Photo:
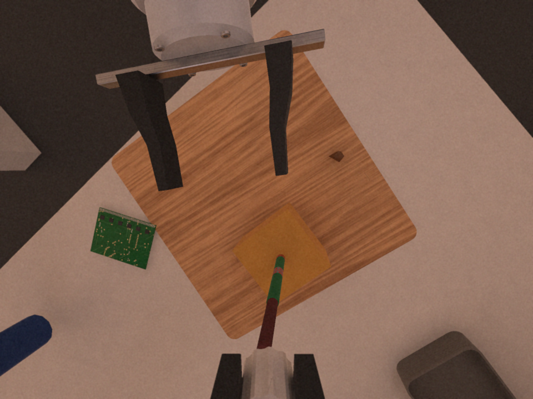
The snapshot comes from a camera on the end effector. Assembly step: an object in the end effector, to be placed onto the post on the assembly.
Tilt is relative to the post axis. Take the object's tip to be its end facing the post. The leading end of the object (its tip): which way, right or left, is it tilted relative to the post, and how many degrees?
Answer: Left, 7°
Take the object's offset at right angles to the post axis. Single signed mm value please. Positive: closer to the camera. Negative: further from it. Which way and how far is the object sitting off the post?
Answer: 37
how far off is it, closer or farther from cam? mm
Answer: closer, 37 mm
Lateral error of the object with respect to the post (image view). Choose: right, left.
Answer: Right
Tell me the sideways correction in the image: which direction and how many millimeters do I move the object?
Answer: Left, 3 mm
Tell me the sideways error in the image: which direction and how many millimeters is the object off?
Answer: Right, 3 mm
